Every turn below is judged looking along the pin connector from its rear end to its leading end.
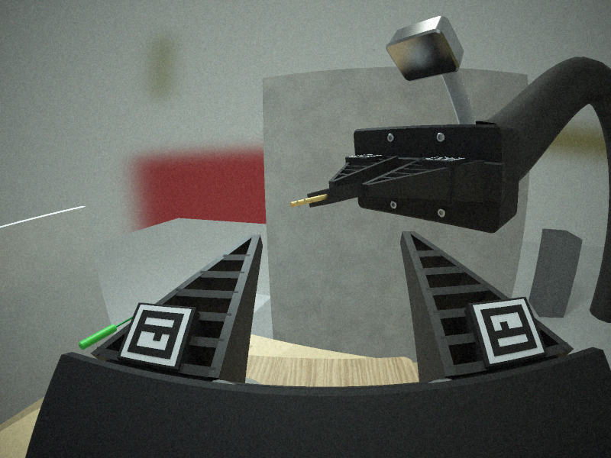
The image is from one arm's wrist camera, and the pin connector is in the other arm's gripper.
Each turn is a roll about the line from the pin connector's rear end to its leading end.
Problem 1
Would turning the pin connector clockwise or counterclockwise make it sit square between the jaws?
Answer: Counterclockwise
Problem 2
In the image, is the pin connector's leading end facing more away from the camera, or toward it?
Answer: Toward
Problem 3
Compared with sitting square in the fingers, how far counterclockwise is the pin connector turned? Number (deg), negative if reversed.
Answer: -14
